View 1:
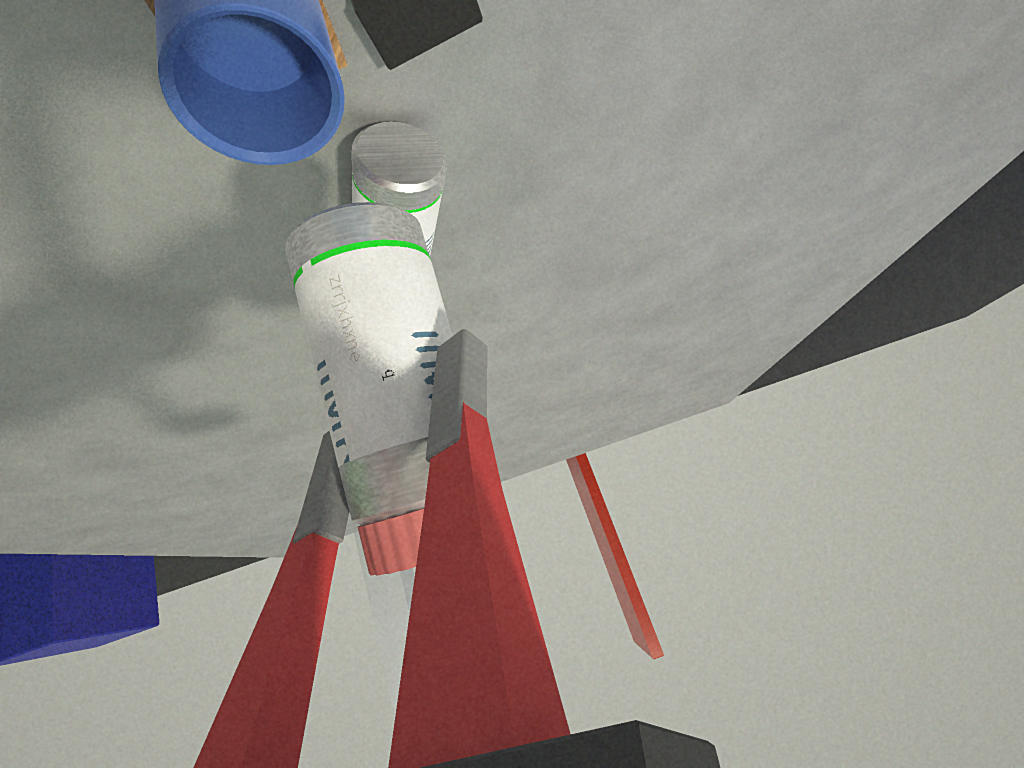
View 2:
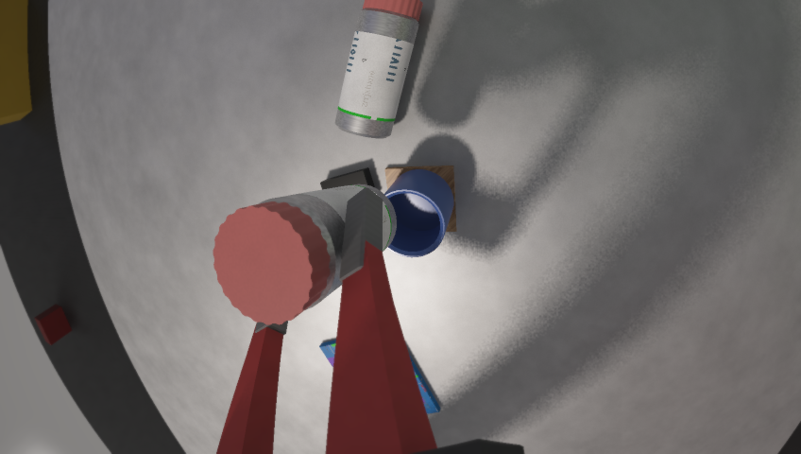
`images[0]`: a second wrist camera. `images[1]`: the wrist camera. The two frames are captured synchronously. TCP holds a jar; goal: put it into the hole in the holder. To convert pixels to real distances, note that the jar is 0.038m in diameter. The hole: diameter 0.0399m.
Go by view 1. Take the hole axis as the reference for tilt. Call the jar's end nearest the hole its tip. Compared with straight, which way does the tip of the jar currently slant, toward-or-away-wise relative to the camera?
Toward the camera
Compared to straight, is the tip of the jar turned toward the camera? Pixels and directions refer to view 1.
Yes
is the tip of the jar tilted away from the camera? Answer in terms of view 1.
no
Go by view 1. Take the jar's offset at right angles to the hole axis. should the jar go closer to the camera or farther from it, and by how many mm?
closer to the camera, 16 mm
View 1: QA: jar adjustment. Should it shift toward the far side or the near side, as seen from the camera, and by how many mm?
Near side, 16 mm
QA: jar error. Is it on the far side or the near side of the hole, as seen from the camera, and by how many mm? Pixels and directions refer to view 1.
Far side, 16 mm
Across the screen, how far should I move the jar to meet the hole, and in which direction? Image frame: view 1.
17 mm to the left
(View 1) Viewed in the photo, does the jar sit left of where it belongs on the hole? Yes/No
No
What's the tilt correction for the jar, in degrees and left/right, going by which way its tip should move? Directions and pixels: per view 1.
2° right
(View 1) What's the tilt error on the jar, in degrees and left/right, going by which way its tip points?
2° left
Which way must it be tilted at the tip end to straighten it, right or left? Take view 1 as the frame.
right
